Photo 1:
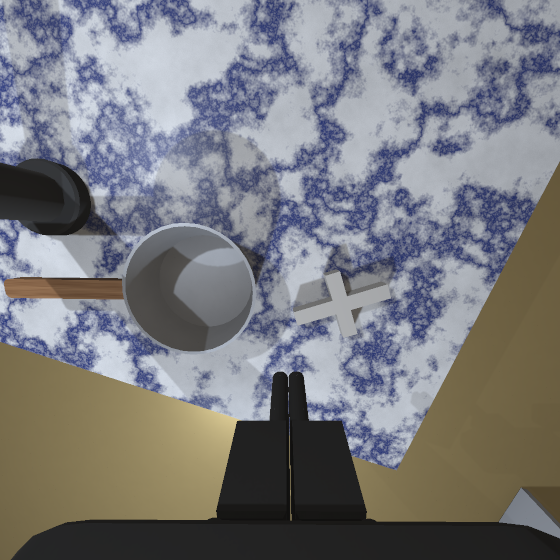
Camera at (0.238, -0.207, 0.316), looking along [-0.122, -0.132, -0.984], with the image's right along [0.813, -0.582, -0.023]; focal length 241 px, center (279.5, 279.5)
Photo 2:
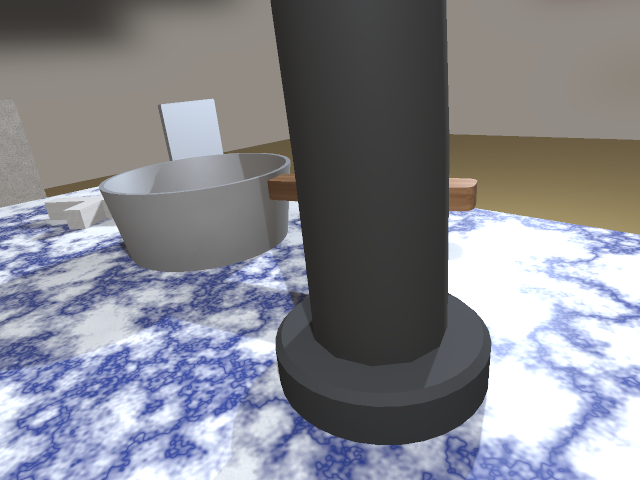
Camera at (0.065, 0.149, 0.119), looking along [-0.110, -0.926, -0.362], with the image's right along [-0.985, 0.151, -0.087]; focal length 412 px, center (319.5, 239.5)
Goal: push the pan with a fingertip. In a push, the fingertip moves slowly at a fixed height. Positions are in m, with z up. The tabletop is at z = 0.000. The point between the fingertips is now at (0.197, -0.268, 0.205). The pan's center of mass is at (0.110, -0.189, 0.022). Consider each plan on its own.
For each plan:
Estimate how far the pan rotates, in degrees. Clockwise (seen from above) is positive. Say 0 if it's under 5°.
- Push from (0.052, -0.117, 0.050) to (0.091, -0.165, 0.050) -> 0
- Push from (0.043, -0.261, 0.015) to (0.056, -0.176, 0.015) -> 28
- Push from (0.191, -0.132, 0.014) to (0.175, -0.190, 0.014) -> 25
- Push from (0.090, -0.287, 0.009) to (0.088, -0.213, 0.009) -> 18
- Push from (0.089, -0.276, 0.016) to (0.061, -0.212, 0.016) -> 31
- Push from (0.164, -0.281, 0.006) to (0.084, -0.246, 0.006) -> 36
